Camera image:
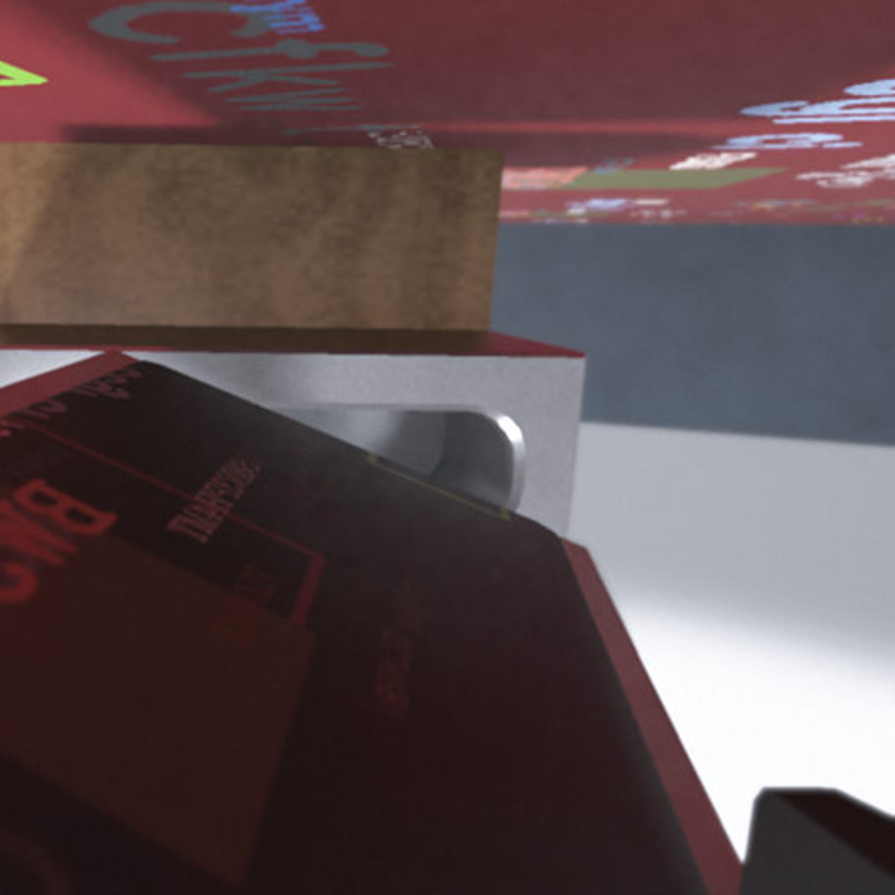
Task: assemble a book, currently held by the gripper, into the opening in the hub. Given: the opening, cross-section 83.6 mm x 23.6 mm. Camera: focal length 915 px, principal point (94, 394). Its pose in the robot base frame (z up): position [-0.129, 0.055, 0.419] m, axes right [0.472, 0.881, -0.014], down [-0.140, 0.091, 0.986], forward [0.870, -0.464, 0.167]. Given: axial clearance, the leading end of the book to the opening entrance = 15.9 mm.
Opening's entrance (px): (292, 472)
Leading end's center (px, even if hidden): (312, 497)
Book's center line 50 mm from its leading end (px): (260, 608)
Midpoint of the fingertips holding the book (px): (91, 870)
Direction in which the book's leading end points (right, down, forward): [0.34, -0.16, 0.93]
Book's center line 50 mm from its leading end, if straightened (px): (415, 618)
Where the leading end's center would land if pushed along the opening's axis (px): (292, 473)
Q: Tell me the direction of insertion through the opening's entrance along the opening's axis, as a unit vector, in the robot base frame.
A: [0.88, -0.47, 0.00]
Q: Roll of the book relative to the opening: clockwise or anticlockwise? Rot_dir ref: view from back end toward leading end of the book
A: Clockwise
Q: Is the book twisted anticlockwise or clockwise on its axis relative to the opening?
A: Clockwise
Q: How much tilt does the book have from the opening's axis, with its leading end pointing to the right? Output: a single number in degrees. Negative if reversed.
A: 20.2
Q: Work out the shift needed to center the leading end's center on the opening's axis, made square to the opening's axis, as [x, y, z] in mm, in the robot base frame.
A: [0.0, 0.0, -0.2]
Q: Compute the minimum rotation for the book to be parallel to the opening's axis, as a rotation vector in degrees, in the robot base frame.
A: [0, 0, -20]
